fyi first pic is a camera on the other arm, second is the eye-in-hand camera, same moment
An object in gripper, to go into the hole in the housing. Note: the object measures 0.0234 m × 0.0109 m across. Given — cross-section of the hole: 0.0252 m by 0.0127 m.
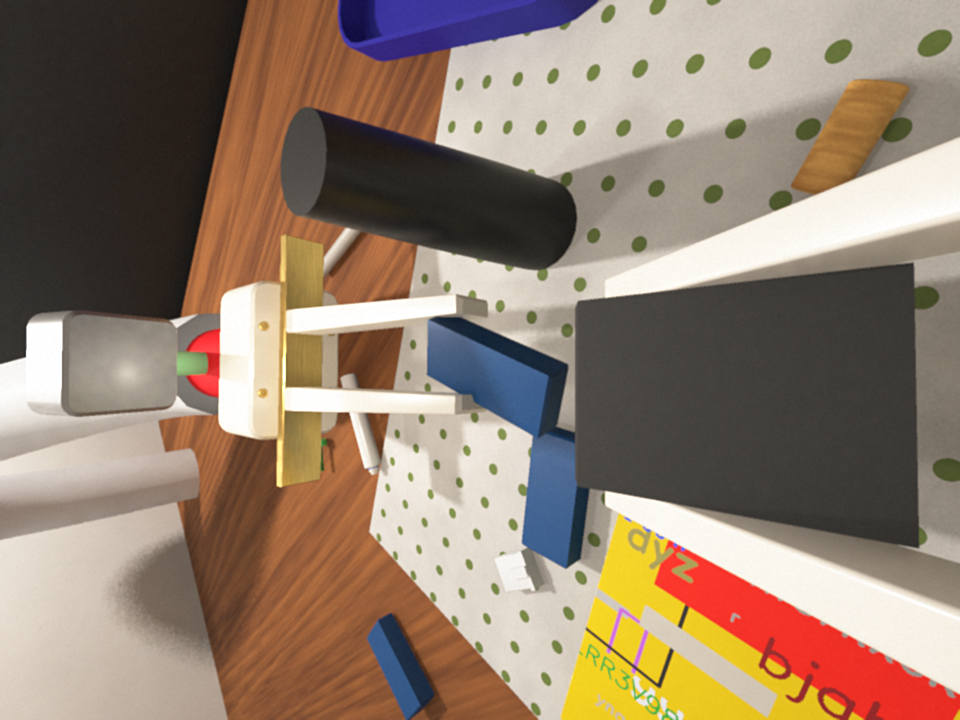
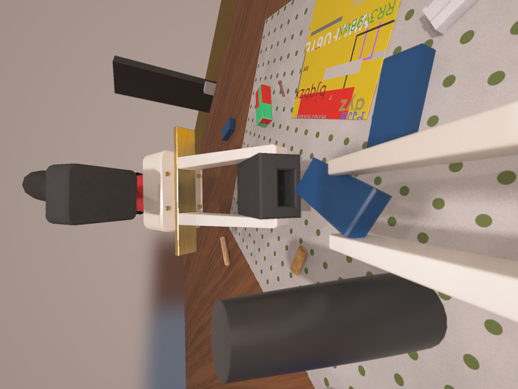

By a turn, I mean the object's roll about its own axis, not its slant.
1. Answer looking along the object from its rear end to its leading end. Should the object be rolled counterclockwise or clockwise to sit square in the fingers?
Counterclockwise
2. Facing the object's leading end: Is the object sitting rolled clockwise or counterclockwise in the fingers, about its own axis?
Counterclockwise
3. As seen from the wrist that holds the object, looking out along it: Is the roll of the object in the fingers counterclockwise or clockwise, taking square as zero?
Clockwise
